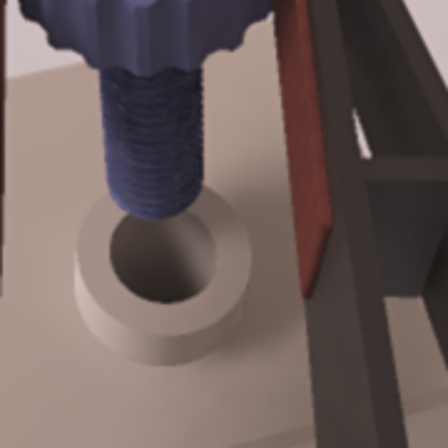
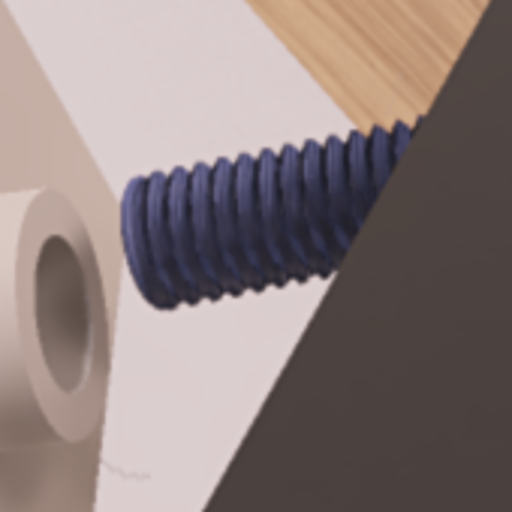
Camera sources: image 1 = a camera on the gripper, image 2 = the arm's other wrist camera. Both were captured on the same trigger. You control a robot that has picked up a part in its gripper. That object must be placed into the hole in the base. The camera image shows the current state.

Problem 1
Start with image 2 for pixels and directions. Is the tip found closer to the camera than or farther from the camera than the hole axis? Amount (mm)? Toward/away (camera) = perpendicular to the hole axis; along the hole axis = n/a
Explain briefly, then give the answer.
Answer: Image 2: tip at (146, 244), hole at (64, 314)
Image 1: tip at (155, 177), hole at (164, 252)
Let g be the gap along the axis, d the offset away from image 2's camera, and s the offset downward in image 2
s ≈ -3.2 mm
In image 2 it looks 4.8 mm out along the axis: 0.94 g + 0.34 d = 4.8
In image 1 it looks 5.5 mm out along the axis: 0.47 g + 0.77 d - 0.43 s = 5.5
Solving: g = 4.1 mm, d = 2.9 mm
Answer: Farther, 2.9 mm
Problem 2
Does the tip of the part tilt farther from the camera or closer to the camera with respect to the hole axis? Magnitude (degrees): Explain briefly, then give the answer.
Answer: If it were straight, the part would be seen about 72° from end-on
It's seen about 70° from end-on
Its rear end leans 72 - 70 = 2° closer to the camera, so its tip points farther from the camera
Answer: Farther, 2°
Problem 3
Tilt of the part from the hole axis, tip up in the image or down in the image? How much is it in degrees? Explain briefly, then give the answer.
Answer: Tip at (146, 244)
10 mm back along its center line: (317, 209)
If it were straight, that would be at (321, 220)
The difference has a component of 12.1 px up in the image
At about 18.11 px/mm, that's 12.1 / 18.11 = 0.7 mm
Its rear end leans asin(0.7 / 10) = 4° that way, so its tip points down in the image
Answer: Down, 4°
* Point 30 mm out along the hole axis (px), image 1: (192, 38)
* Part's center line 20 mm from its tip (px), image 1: (149, 34)
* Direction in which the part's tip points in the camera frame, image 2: [-0.97, 0.20, 0.13]
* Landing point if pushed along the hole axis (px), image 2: (74, 253)
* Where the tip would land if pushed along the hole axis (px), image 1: (152, 204)
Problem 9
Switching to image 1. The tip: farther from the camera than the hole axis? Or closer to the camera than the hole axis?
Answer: Farther
